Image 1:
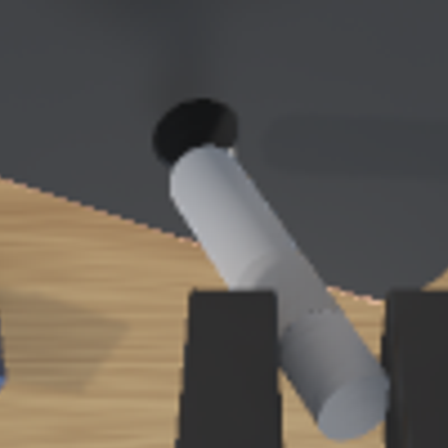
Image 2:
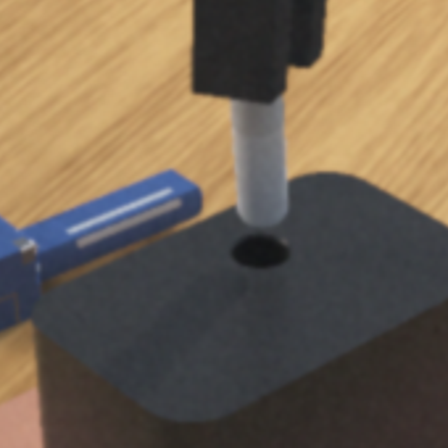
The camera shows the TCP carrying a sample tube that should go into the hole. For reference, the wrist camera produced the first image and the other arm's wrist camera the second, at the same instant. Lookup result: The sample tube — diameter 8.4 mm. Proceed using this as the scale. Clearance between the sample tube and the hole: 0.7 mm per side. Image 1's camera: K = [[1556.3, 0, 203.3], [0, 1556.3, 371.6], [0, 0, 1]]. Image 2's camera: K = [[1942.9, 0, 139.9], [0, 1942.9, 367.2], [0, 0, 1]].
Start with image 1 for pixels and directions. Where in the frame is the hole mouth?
x=197, y=136
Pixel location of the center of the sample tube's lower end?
x=201, y=174
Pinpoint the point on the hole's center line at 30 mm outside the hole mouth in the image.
x=250, y=310
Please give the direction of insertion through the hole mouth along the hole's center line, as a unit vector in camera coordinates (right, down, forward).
[-0.18, -0.70, 0.69]
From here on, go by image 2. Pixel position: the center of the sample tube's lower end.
x=263, y=211
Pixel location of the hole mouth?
x=260, y=250
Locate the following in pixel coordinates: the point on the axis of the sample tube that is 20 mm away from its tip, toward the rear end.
x=257, y=119
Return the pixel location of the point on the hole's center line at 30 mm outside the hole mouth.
x=261, y=91
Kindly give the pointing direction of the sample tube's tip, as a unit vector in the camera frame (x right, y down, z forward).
[0.09, 0.67, 0.73]
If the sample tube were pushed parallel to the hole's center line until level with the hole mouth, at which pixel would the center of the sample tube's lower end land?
x=262, y=248
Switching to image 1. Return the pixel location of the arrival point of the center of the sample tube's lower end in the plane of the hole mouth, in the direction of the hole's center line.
x=189, y=136
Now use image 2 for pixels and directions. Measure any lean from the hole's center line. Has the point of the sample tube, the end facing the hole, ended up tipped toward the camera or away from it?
Away from it
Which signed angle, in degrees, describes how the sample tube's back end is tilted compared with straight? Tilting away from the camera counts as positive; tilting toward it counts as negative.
-11°
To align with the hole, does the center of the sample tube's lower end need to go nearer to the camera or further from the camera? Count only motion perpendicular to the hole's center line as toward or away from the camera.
nearer
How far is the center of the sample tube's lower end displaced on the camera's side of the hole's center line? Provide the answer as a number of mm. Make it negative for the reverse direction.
-0.8
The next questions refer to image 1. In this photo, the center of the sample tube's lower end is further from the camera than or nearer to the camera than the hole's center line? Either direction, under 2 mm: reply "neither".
neither
